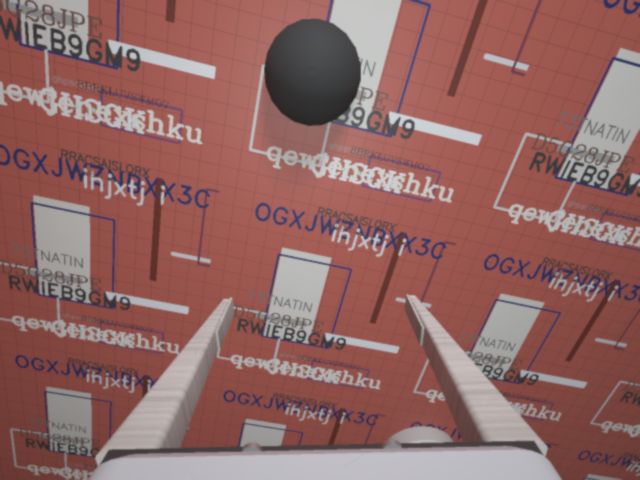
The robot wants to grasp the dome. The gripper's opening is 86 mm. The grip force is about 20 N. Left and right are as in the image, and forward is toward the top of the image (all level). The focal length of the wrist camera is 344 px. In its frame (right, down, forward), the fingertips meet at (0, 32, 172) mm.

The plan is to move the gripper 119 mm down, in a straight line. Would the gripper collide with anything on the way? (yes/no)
no

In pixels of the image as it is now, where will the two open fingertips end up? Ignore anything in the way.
(265, 226) and (370, 225)
